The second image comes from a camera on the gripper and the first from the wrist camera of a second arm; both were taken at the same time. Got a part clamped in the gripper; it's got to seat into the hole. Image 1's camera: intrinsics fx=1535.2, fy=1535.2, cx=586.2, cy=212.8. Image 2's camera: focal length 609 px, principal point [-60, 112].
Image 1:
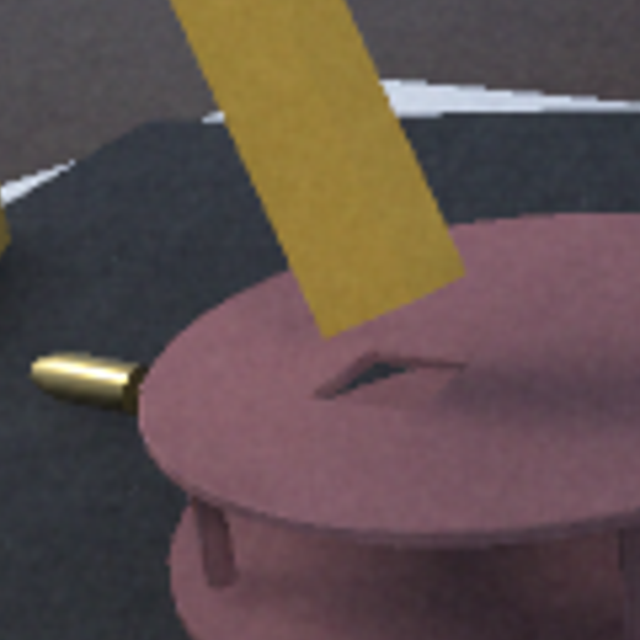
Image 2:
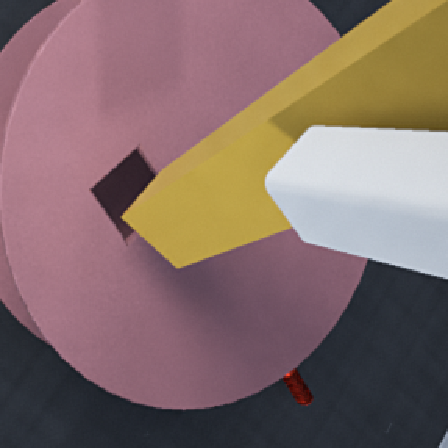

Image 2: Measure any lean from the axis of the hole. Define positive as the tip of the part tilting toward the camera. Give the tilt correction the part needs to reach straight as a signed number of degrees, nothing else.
16

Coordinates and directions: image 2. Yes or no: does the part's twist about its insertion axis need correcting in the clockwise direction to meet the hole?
Yes

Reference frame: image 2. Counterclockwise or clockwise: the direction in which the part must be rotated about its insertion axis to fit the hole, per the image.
clockwise

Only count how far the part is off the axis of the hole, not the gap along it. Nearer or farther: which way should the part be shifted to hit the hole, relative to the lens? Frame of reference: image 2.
Nearer

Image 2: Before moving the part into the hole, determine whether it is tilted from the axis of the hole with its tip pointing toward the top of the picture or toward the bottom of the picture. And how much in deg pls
20 degrees down

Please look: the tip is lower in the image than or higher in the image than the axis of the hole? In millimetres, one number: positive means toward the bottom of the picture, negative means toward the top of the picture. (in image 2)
3.5

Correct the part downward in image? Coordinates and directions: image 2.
No

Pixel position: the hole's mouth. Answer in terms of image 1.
[392, 378]

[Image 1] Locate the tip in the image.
[397, 306]

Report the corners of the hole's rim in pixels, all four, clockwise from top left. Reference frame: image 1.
[311, 395], [374, 349], [470, 360], [411, 409]

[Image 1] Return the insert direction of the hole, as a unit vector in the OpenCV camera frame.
[0.08, 0.94, 0.32]

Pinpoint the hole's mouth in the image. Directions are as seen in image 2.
[134, 194]

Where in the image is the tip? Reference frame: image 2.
[169, 217]

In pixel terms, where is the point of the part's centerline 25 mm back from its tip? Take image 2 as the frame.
[220, 189]

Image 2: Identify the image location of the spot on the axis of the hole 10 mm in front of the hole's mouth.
[157, 200]

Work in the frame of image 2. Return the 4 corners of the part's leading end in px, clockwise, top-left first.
[161, 169], [217, 218], [177, 268], [120, 217]

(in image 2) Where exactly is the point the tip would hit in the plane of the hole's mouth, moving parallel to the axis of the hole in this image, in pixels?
[137, 209]

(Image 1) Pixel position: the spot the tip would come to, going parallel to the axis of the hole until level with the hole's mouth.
[407, 384]
